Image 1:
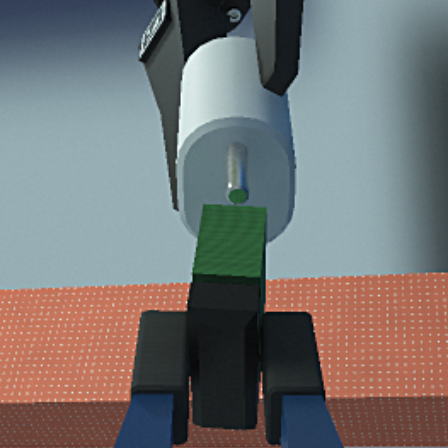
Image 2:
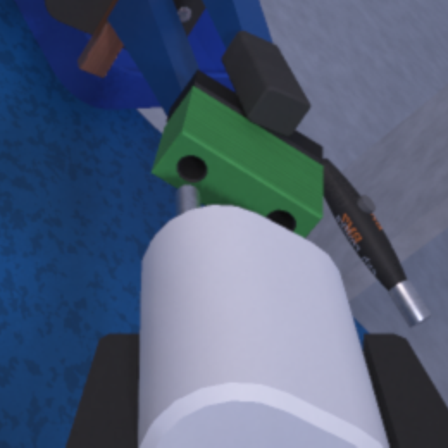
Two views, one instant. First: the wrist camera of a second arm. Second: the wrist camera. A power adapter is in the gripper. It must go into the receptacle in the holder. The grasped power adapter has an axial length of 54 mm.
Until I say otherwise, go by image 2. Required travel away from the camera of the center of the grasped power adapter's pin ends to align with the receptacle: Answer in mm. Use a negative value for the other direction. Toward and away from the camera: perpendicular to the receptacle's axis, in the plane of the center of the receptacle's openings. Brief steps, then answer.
Image 2: tip at (233, 218), receptacle at (236, 196)
Image 1: tip at (237, 237), receptacle at (235, 264)
Let g be the gap along the axis, d the offset away from image 2's camera, and s the offset to the right in image 2
s ≈ 0.1 mm
In image 2 it looks 3.8 mm out along the axis: 0.57 g + 0.82 d = 3.8
In image 1 it looks 5.0 mm out along the axis: 0.72 g - 0.25 d - 0.65 s = 5.0
Solving: g = 7.0 mm, d = -0.2 mm
Answer: 0.2
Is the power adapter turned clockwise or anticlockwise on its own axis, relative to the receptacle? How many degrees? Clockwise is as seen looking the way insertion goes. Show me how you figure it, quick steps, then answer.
Across its tip, its midline runs from (177, 189) to (289, 247)
Matched to the receptacle, that would run from (177, 189) to (289, 247)
So it's rolled about 0°
Answer: 0 degrees
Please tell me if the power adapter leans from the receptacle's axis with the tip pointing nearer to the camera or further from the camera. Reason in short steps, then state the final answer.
If it were straight, the power adapter would be seen about 36° from end-on
It's seen about 35° from end-on
Its back end leans 36 - 35 = 1° nearer to the camera, so its tip points further from the camera
Answer: further
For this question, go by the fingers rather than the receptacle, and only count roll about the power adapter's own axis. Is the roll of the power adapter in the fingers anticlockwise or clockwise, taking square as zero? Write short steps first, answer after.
Across its tip, its midline runs from (177, 189) to (289, 247)
Square in the fingers, that would run from (167, 218) to (300, 218)
So it's rolled about 31° clockwise
Answer: clockwise
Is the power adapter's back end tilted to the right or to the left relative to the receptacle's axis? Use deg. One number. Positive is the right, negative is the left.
9
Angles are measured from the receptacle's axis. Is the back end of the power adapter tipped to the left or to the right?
right
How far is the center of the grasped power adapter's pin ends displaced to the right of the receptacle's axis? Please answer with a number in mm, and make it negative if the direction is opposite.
0.1
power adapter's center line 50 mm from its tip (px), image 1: (234, 106)
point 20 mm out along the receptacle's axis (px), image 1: (244, 192)
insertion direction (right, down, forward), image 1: [-0.09, 0.61, -0.78]
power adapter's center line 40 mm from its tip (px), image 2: (257, 395)
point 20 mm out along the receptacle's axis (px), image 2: (226, 268)
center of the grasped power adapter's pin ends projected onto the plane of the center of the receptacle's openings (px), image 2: (237, 195)
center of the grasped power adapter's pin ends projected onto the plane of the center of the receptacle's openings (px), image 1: (234, 264)
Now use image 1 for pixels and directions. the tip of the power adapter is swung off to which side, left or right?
right
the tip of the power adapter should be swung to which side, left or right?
left
